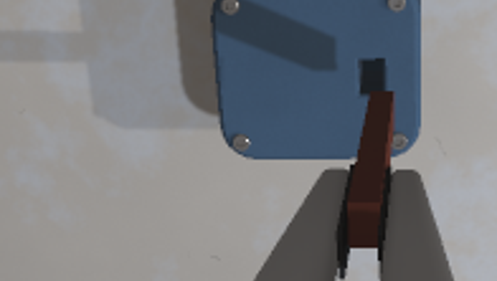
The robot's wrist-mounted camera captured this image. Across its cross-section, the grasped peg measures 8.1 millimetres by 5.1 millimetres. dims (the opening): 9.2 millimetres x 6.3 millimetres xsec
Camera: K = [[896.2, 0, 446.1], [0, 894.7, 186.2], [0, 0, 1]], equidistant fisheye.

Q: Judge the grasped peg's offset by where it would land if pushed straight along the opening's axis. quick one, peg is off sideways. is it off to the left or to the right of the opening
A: to the right

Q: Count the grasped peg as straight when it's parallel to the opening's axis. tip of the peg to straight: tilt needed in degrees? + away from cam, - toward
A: -2°
